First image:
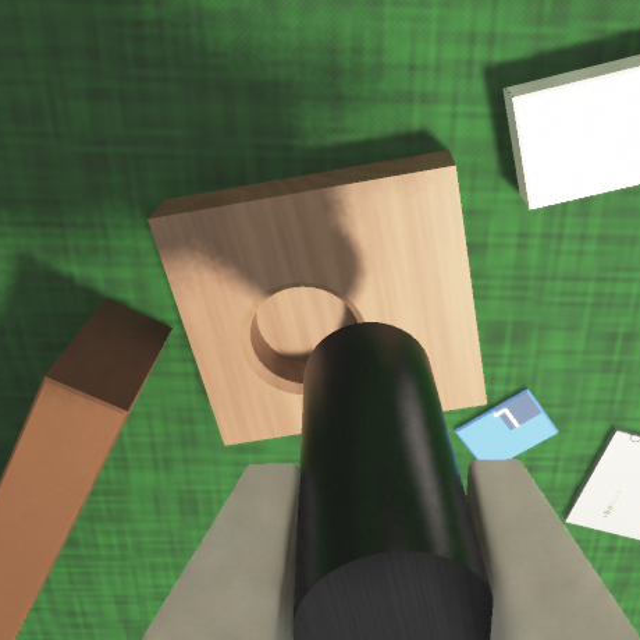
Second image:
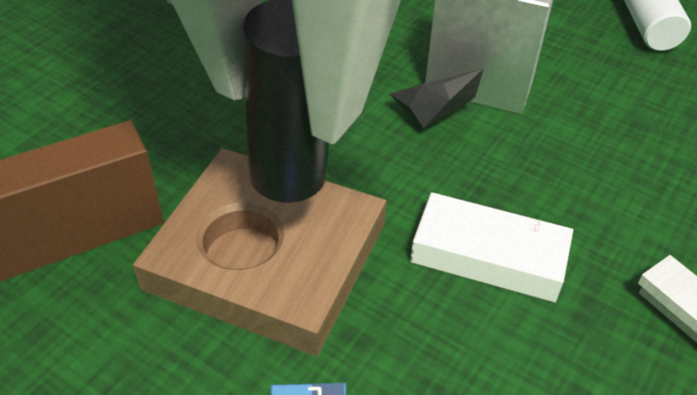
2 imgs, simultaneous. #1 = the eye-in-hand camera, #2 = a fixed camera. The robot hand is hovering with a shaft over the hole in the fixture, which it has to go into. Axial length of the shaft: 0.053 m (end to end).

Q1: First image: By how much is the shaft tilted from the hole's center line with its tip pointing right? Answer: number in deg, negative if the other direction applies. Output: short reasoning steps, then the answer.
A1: Tip at [368, 379]
50 mm back along its center line: [393, 608]
If it were straight, that would be at [366, 609]
The difference has a component of 26.6 px right
At about 8.67 px/mm, that's 26.6 / 8.67 = 3.1 mm
Its back end leans asin(3.1 / 50) = 4° that way, so its tip points left
Answer: -4
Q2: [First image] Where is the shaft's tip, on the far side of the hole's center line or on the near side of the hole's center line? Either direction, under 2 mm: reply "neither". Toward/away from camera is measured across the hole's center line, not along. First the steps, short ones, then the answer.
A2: The first image: tip at [368, 379], hole at [304, 341]
The second image: tip at [287, 172], hole at [240, 234]
Let g be the gap along the axis, d the offset away from the first image's camera, and s the offset to the right in the first image
s ≈ 13.1 mm
In the first image it looks 4.8 mm out along the axis: 0.49 g + 0.87 d - 0.07 s = 4.8
In the second image it looks 16.1 mm out along the axis: 0.64 g - 0.49 d - 0.59 s = 16.1
Solving: g = 29.5 mm, d = -10.1 mm
Answer: near side
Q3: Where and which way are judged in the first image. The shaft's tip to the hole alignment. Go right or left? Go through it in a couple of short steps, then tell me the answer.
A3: Tip at [368, 379], hole at [304, 341]
Gap along the axis ≈ 29.5 mm
Pushed straight in, it lands at [368, 306]
Its miss has a component of 60.4 px right
Scale that way ≈ 4.61 px/mm
Offset = 60.4 / 4.61 = 13.1 mm
Answer: left
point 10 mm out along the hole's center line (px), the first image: [300, 364]
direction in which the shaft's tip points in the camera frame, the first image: [-0.09, -0.44, 0.89]
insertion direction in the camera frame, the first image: [-0.03, -0.45, 0.89]
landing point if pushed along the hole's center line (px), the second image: [291, 237]
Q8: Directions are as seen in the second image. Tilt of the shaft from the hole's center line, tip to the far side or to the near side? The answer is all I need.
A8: far side
